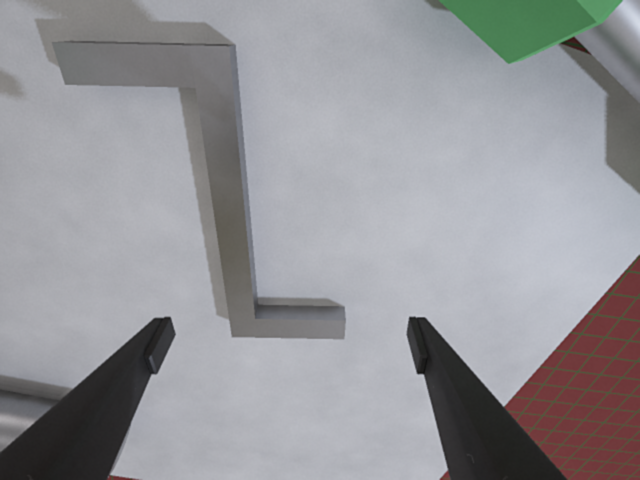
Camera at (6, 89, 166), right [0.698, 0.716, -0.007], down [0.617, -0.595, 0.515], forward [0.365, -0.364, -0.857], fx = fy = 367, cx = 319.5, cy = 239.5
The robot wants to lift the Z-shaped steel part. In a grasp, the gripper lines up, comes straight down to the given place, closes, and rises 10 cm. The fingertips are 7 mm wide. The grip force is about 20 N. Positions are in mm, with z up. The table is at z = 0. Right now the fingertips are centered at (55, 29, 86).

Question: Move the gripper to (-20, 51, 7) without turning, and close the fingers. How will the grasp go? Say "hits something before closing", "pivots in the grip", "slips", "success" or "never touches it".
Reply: hits something before closing
